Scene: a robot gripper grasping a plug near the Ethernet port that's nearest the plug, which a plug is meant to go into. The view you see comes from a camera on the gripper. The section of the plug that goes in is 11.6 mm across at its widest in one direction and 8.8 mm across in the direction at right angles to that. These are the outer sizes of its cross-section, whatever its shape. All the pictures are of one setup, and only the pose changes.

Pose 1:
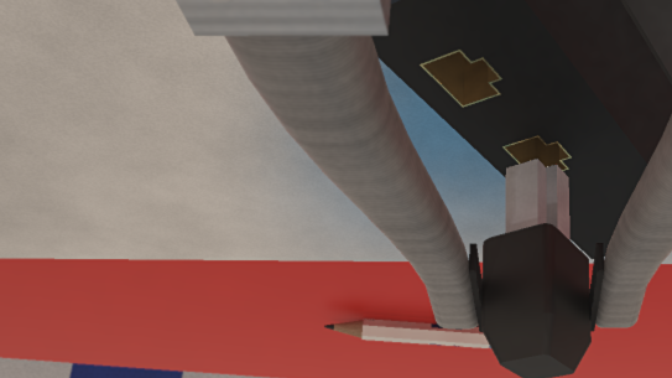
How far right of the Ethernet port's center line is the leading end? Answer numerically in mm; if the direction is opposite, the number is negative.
0.0
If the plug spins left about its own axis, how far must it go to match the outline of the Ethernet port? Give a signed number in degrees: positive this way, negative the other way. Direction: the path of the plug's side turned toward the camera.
0
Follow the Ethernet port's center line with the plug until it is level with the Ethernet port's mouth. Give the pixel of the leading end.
(536, 157)

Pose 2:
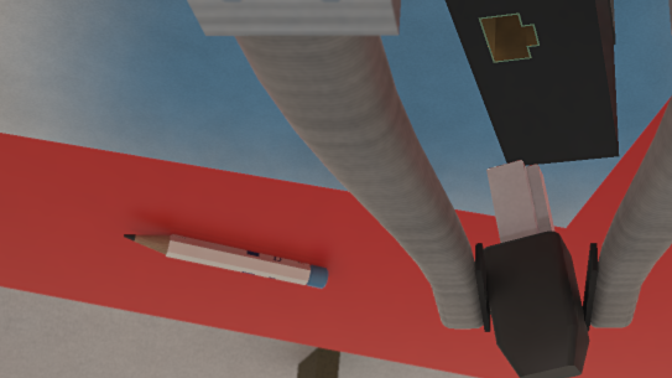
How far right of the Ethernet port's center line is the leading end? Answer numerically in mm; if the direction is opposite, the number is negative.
+1.3
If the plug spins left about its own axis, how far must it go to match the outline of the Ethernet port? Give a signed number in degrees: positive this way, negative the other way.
-2
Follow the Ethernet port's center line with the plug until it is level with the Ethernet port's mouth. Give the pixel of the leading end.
(512, 54)
